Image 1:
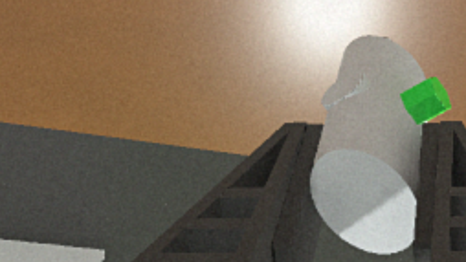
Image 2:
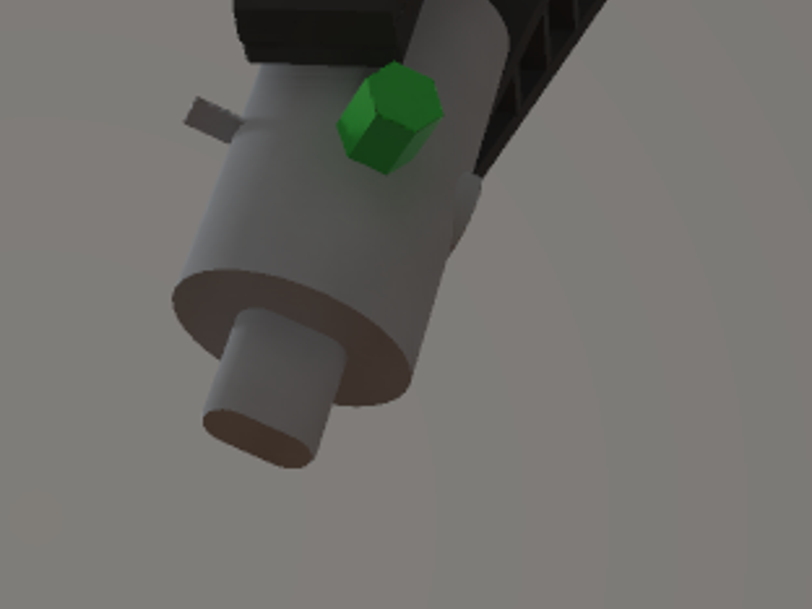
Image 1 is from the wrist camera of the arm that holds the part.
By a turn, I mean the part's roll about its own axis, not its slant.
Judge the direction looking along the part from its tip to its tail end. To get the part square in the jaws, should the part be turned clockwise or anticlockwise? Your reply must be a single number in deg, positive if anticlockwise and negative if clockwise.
31
